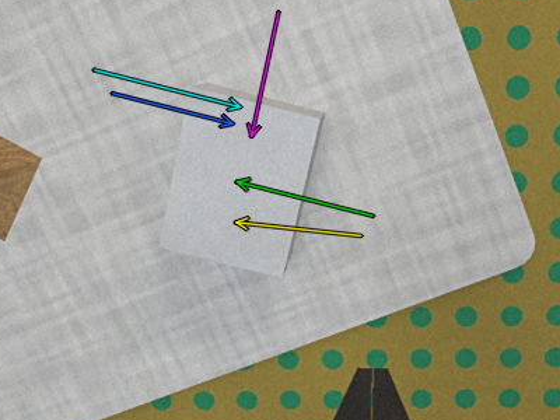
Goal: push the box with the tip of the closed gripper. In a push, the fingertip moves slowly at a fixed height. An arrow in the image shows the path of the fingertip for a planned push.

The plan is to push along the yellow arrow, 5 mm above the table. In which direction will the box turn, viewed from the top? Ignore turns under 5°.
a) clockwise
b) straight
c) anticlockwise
a
